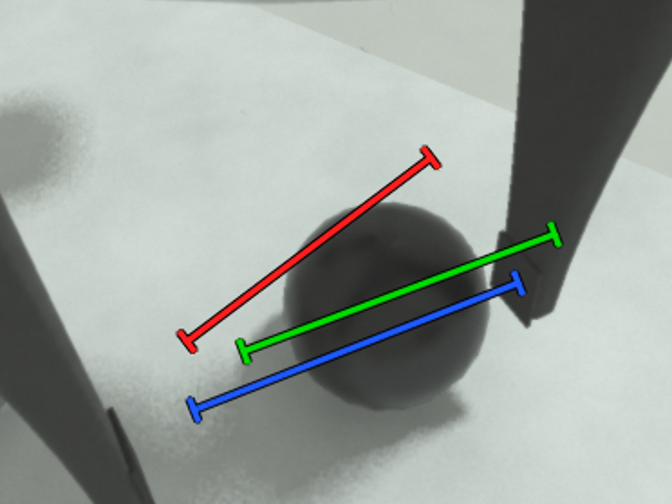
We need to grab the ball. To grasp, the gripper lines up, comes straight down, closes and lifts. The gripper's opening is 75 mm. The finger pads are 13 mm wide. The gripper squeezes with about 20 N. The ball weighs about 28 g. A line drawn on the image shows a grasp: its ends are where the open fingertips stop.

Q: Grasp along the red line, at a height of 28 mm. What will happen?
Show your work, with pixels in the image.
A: Open fingertips: (186, 341) and (430, 157)
Way in: clear.
The fingers overlap it by 12 mm from their tips.
They meet a corner or a slope.
That's too steep for friction to hold.
Answer: It slips out as the fingers close.
